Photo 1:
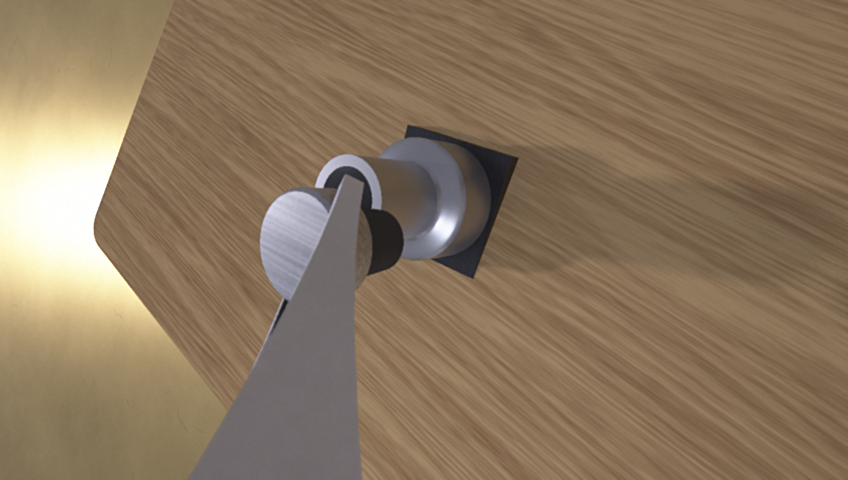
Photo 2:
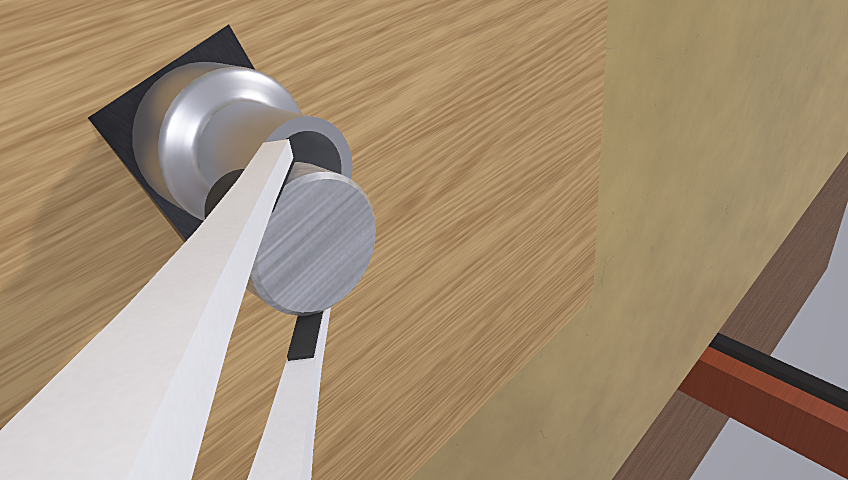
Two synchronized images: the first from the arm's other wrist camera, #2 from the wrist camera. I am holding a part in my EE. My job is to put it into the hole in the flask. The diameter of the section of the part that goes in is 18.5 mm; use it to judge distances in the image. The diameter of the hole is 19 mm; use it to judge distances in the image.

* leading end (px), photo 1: x=378, y=240
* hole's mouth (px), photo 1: x=346, y=199
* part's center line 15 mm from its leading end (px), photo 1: x=339, y=243
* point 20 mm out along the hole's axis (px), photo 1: x=291, y=200
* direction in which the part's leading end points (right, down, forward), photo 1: [0.55, -0.07, 0.83]
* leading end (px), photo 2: x=242, y=207
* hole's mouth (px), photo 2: x=306, y=173
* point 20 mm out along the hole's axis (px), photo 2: x=359, y=192
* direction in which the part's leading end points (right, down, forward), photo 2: [-0.67, -0.27, 0.69]
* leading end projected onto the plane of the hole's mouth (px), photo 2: x=233, y=203
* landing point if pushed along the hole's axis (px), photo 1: x=387, y=239
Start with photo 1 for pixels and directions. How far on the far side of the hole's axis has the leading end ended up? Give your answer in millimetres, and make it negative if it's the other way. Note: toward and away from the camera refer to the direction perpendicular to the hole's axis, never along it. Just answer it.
-14.0
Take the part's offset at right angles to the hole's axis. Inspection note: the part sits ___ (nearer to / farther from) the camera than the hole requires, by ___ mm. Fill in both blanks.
Nearer to, 14.0 mm
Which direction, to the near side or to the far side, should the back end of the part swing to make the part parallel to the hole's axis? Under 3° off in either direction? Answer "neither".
neither
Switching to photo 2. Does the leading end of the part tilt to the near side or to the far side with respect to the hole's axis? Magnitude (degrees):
1° to the near side
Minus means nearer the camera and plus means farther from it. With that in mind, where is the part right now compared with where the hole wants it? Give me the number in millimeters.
-13.4 mm
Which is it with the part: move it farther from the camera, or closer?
Move it farther from the camera, 13.4 mm.
